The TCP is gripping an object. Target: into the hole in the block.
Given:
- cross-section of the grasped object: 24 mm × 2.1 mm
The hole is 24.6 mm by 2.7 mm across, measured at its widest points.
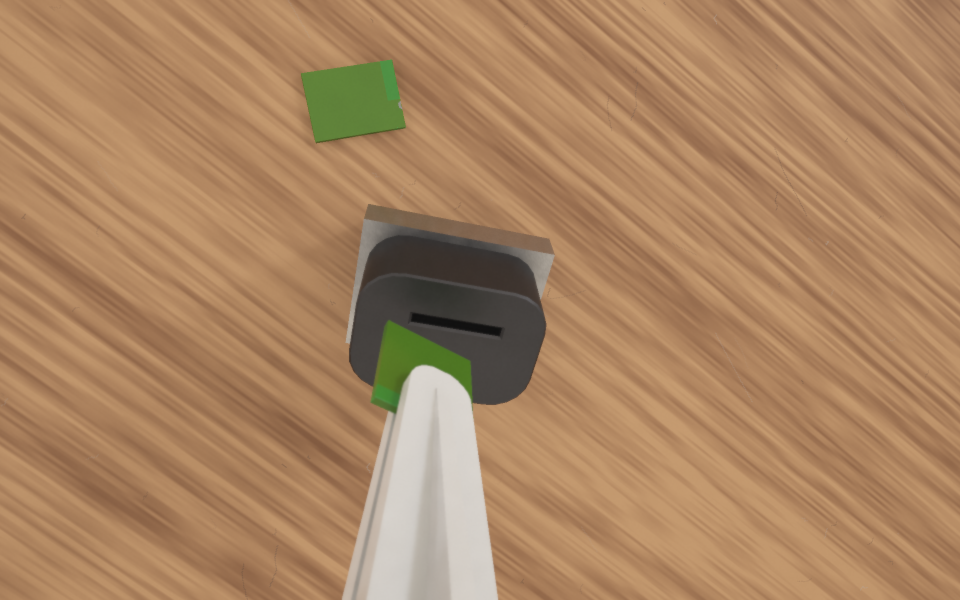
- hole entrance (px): (456, 326)
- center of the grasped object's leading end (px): (428, 343)
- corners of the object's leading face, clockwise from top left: (388, 319), (470, 360), (466, 366), (384, 325)
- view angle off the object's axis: 32 degrees
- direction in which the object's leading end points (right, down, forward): [-0.04, -0.46, 0.89]
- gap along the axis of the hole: 9.4 mm
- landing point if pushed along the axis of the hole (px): (429, 324)
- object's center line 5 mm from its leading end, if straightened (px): (427, 354)
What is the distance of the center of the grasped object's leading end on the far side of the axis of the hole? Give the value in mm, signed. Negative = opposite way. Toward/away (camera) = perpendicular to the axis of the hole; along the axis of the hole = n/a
-0.7
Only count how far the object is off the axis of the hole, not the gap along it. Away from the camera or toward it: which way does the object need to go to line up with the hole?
away
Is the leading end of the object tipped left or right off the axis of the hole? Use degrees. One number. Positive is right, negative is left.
0
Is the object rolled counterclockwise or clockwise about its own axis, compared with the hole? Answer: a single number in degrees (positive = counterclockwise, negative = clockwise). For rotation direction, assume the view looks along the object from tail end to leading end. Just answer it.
-19
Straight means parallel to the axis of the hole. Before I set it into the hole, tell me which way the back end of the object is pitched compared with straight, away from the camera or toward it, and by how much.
Toward the camera by 2°
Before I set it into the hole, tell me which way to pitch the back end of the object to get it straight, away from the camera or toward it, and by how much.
Away from the camera by 2°
